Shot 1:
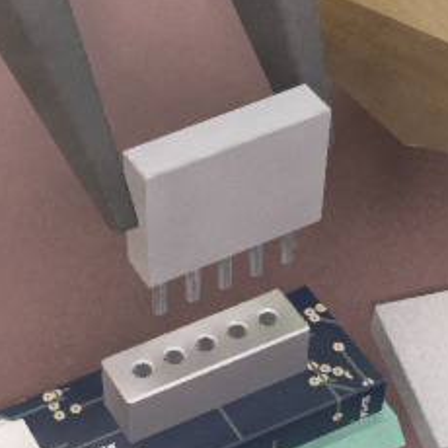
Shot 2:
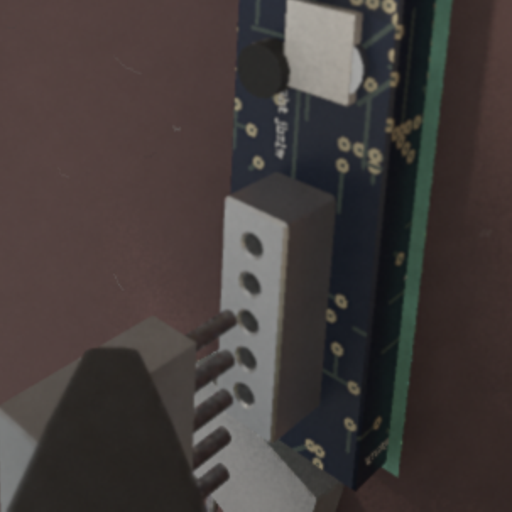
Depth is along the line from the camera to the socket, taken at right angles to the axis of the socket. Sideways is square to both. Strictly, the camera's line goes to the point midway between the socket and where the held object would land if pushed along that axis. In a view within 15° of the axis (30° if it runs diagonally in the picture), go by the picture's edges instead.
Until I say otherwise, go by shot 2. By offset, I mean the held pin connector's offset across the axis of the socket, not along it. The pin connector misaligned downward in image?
Yes
